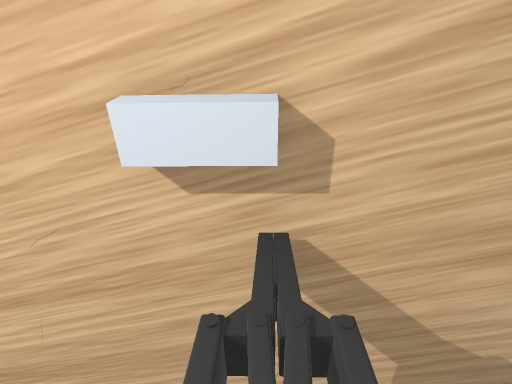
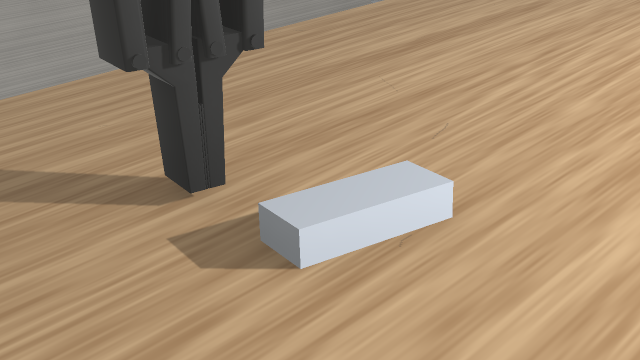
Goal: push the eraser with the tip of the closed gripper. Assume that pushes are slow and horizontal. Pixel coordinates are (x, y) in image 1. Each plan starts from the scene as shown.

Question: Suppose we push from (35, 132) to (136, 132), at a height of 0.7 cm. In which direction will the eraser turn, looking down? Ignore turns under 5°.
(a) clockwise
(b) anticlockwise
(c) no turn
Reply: c

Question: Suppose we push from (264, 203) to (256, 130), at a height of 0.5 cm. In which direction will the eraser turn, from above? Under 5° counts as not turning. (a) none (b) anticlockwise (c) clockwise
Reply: b

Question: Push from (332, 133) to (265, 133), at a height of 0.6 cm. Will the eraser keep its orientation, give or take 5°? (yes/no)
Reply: yes

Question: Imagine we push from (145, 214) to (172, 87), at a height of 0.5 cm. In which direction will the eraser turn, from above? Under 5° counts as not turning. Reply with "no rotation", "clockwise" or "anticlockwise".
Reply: clockwise

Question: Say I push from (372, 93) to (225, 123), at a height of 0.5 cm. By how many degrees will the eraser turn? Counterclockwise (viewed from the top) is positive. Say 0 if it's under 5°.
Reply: 0

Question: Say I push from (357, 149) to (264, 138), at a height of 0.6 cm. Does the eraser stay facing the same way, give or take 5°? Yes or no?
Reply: Yes

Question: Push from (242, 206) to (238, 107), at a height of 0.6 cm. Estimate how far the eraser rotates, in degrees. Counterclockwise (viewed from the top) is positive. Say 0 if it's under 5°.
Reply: 47

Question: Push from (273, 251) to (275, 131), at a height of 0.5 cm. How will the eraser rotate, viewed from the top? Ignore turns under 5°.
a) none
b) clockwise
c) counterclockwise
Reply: c

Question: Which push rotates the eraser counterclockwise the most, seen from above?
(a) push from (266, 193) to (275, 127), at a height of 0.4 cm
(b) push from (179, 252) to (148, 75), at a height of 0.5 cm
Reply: (a)
